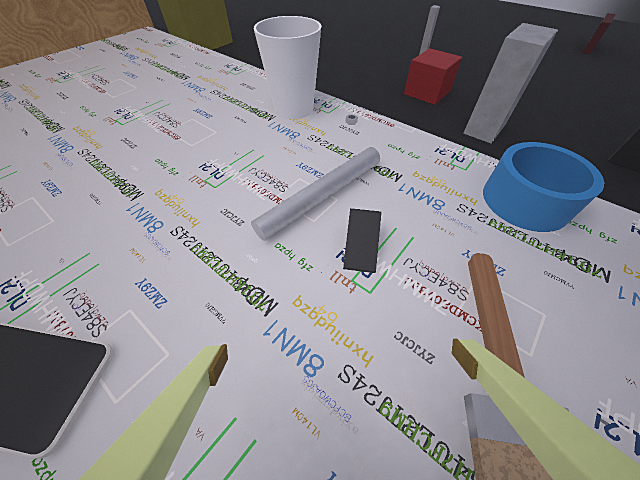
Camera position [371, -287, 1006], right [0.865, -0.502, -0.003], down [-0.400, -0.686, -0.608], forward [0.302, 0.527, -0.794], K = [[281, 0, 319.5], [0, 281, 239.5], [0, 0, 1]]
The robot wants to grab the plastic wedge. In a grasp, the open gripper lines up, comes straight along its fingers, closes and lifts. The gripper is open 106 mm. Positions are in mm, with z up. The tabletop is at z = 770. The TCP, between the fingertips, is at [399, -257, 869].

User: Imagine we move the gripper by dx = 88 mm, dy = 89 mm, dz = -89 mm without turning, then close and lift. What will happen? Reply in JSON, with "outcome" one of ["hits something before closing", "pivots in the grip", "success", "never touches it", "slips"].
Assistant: {"outcome": "success"}

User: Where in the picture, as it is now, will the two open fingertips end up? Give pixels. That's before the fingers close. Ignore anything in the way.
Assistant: [308, 250] and [415, 248]

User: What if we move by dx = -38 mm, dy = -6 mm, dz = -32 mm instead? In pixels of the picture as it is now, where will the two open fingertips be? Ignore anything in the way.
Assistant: [175, 419] and [383, 414]

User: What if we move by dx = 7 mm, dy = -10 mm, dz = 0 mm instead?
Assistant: [248, 362] and [477, 356]

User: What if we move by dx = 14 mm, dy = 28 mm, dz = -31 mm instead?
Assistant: [248, 314] and [417, 310]

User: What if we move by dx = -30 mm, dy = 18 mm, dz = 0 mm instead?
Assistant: [153, 351] and [377, 345]

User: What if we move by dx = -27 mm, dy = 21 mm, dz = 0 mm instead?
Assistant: [158, 342] and [378, 337]

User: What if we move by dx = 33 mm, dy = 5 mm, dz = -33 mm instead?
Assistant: [291, 331] and [465, 327]

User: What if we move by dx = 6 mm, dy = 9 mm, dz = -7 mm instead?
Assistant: [237, 333] and [442, 328]

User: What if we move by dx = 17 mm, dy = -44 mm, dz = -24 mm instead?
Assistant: [306, 429] and [527, 422]
